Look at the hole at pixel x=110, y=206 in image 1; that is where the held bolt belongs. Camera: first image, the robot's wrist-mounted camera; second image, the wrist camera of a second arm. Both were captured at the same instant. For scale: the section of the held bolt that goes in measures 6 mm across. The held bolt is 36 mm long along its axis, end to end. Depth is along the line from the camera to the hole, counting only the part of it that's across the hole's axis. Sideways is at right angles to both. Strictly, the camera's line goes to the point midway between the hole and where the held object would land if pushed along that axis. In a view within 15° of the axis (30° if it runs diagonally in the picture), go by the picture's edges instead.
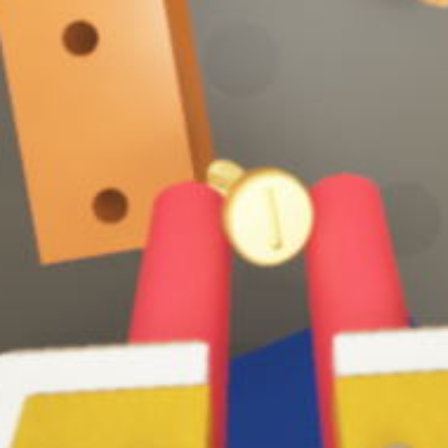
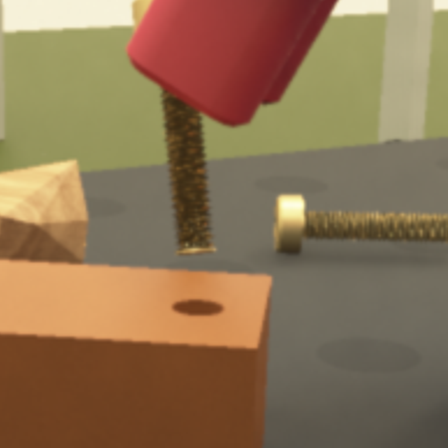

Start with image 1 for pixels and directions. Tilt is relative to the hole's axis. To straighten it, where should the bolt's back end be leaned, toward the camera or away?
It should be leaned away from the camera.

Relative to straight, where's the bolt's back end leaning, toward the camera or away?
It's leaning toward the camera.

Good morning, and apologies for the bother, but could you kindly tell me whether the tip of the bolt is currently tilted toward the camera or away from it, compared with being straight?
Away

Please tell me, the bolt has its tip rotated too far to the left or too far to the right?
Too far to the left.

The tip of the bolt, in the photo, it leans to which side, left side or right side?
left

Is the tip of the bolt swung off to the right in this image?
No.

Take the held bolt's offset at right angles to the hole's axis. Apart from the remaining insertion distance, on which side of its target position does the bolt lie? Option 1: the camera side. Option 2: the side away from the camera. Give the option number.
1

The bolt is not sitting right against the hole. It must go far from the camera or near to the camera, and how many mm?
Far from the camera, by 15.1 mm.

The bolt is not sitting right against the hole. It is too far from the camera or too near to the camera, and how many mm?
Too near to the camera, by 15.1 mm.

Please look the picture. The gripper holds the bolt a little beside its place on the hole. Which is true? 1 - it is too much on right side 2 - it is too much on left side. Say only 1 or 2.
1
